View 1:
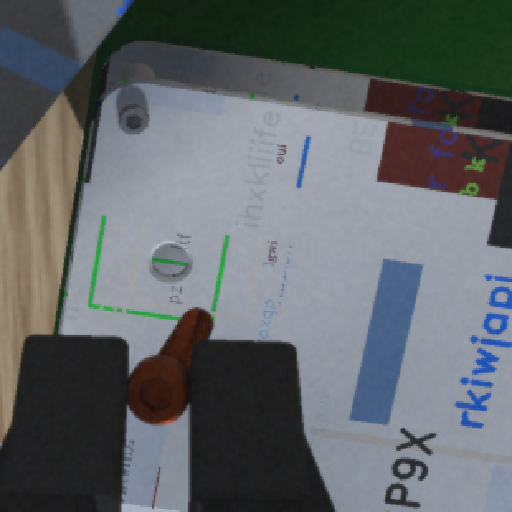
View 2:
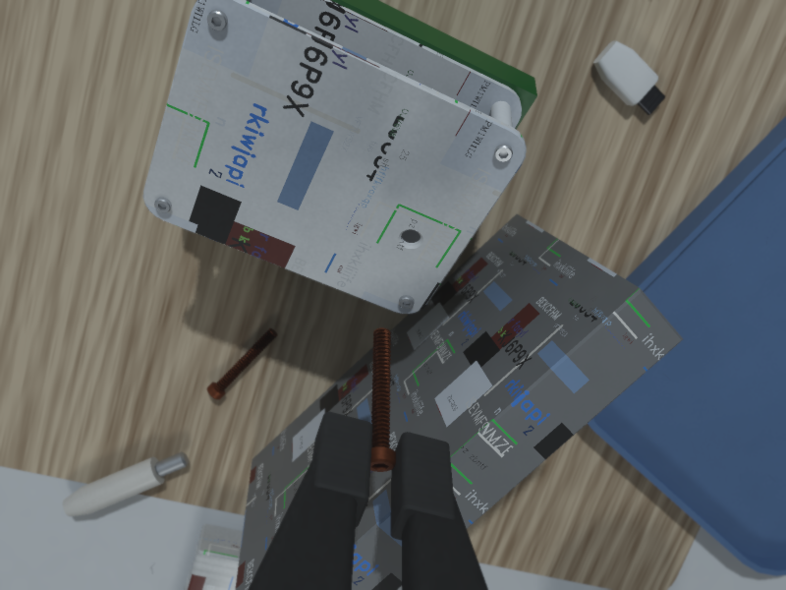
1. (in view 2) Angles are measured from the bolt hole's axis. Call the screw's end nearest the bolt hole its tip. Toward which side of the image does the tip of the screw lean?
Left
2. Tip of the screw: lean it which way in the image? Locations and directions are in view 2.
Right
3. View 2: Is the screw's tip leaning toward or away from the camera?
It's leaning toward the camera.
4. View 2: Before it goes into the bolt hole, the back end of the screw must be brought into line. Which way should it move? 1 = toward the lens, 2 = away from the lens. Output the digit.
1
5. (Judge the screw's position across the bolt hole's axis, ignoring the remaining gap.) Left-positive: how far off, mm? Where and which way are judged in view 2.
4 mm
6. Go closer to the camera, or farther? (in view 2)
Closer.
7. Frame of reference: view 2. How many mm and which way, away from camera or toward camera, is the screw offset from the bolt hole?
4 mm away from the camera.
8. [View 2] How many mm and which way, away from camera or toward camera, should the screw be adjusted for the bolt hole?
4 mm toward the camera.
